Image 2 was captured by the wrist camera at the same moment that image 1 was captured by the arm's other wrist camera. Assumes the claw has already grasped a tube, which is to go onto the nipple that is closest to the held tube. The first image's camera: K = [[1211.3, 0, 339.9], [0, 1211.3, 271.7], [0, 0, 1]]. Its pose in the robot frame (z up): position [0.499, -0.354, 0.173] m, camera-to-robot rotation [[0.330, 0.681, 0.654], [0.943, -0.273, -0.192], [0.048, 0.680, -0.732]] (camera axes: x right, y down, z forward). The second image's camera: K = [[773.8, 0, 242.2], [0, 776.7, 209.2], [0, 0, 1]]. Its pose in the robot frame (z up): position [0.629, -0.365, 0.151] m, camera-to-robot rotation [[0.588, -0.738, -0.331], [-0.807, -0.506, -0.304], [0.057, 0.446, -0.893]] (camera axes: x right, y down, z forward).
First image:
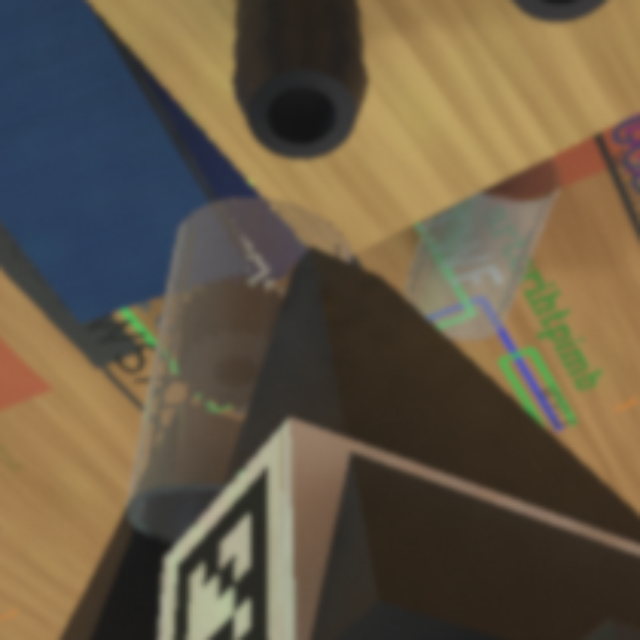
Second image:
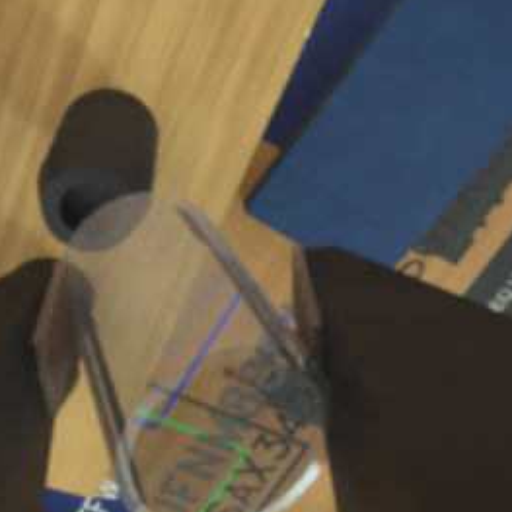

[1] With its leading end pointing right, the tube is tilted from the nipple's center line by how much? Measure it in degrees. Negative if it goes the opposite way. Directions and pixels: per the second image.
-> -15.2
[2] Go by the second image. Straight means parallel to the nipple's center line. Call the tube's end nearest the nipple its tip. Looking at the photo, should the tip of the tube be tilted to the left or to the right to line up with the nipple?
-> To the right.
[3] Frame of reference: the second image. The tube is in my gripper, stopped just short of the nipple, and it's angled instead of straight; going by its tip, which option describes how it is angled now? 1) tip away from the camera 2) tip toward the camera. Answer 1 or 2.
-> 1
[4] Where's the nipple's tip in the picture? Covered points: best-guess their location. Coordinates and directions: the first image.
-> [301, 116]
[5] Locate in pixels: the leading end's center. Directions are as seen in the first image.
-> [264, 247]
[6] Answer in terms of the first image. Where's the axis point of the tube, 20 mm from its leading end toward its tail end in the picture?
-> [242, 404]
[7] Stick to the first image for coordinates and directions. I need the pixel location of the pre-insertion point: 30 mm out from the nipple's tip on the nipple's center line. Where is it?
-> [309, 287]
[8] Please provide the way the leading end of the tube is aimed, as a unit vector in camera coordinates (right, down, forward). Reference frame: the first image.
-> [0.08, -0.84, 0.54]
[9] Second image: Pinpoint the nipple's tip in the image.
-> [89, 210]
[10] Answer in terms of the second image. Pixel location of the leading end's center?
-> [143, 267]
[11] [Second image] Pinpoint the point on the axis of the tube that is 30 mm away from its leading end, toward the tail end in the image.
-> [219, 422]
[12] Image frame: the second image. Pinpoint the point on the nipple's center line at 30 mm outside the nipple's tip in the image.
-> [55, 339]
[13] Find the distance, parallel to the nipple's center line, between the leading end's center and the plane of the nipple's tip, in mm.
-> 16 mm
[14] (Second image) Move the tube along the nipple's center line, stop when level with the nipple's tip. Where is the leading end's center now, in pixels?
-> [150, 209]
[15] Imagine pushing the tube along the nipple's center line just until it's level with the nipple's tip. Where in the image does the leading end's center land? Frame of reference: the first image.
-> [264, 163]
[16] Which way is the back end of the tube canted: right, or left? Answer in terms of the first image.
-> It's canted left.
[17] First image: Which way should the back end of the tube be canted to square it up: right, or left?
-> It should be canted right.
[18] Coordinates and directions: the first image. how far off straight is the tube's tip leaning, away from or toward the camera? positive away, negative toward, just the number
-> -14.6°
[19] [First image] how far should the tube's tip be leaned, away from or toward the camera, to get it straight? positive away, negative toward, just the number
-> +14.6°
